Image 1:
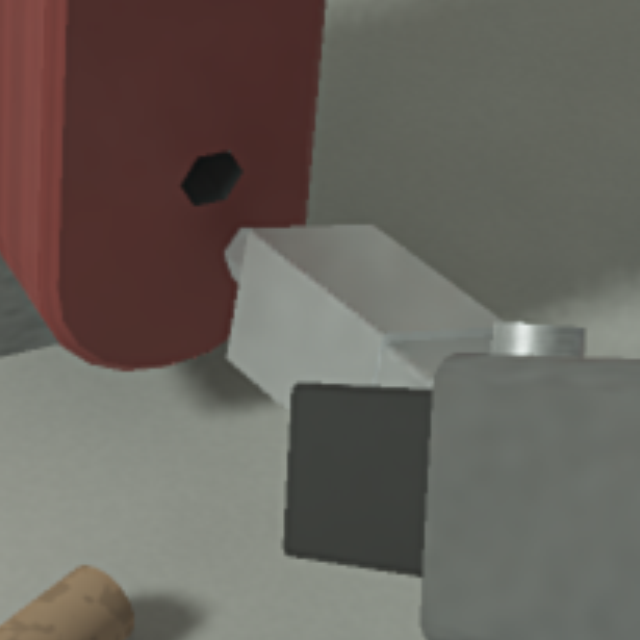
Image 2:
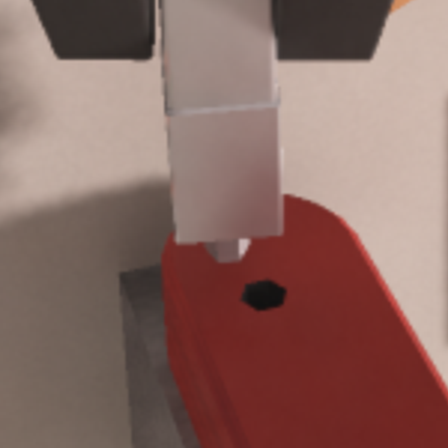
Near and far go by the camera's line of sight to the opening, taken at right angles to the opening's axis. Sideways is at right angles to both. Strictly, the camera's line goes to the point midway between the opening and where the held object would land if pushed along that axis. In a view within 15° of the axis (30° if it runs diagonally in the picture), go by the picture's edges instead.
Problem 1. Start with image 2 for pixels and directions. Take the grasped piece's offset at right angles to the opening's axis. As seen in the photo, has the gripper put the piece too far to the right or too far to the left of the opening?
It has put it too far to the left.
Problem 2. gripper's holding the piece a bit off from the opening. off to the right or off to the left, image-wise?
to the left
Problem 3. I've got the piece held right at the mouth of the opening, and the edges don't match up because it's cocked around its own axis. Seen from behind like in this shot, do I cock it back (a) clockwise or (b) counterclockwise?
b
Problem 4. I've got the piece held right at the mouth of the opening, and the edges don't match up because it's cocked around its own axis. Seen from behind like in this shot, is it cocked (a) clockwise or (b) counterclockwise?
a
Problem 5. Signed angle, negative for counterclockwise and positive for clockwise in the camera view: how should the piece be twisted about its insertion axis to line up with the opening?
-12.4°
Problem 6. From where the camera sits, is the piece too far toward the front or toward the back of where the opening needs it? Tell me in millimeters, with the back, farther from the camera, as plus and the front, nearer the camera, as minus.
+4.2 mm
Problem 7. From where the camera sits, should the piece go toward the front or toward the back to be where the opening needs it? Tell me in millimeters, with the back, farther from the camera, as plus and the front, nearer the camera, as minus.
-4.2 mm
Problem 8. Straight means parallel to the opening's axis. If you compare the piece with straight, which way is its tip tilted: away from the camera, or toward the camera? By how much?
Away from the camera, 12.0 degrees
